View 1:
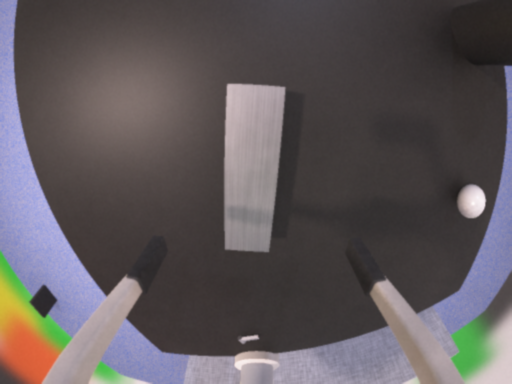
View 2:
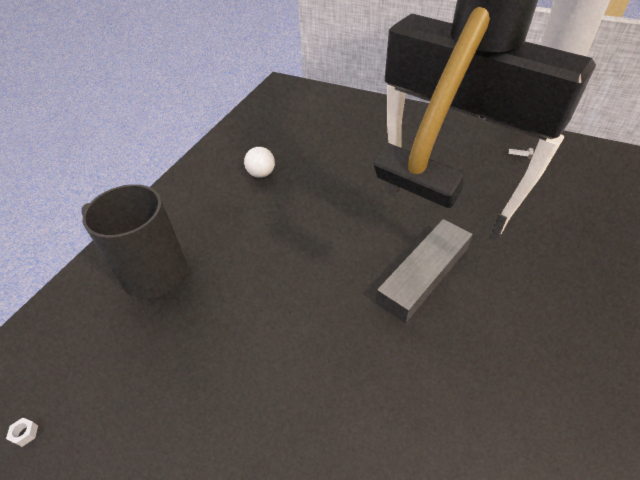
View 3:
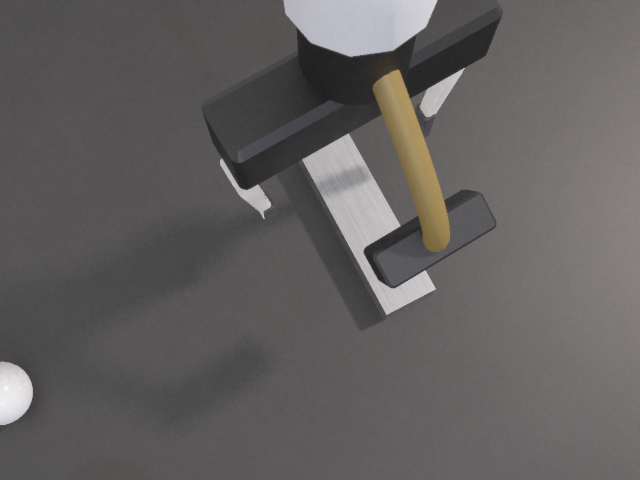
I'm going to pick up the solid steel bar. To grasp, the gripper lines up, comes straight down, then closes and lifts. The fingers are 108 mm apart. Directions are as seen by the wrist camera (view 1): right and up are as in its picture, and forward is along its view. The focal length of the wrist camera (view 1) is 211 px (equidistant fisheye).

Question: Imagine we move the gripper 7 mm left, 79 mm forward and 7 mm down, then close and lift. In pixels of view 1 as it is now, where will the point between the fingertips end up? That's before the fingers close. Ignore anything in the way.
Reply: (249, 233)

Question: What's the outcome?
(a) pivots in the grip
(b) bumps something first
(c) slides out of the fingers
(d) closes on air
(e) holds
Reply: a

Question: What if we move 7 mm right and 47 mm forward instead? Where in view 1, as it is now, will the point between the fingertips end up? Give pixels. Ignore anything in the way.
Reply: (265, 232)

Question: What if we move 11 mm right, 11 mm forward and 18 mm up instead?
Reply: (274, 215)

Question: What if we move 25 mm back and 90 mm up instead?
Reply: (256, 71)

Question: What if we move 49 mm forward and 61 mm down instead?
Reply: (256, 300)

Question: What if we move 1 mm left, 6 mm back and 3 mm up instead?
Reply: (254, 246)

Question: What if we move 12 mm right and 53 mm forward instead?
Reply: (270, 231)

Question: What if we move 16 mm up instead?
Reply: (256, 220)
